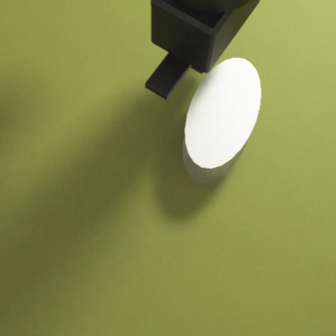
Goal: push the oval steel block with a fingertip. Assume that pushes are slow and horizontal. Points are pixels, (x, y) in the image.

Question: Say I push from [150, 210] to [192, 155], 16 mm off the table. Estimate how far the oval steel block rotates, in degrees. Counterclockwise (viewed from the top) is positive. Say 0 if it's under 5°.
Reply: 0
